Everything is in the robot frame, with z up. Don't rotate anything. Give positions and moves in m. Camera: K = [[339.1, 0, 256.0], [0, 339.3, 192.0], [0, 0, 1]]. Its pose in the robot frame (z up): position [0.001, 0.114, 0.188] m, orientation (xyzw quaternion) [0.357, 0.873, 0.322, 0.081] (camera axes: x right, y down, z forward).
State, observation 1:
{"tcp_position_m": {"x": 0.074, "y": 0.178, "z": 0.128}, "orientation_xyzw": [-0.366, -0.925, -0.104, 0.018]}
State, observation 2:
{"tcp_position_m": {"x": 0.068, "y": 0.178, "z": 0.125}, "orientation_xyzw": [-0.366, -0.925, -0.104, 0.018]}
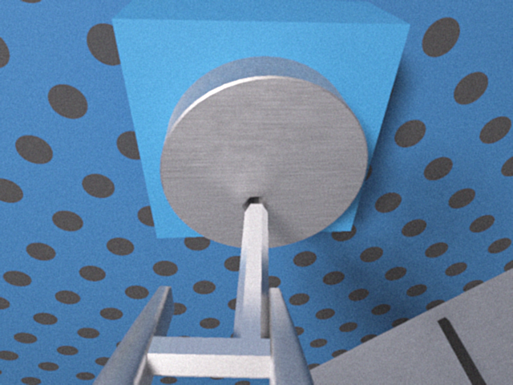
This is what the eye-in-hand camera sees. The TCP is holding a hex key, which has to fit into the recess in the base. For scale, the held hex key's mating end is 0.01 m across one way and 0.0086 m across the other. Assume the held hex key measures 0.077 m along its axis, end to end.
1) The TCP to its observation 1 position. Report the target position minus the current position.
{"x": 0.006, "y": 0.000, "z": 0.003}
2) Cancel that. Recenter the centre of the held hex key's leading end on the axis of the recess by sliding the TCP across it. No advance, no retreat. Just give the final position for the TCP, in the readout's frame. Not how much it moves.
{"x": 0.068, "y": 0.178, "z": 0.125}
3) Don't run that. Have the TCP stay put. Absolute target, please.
{"x": 0.068, "y": 0.178, "z": 0.125}
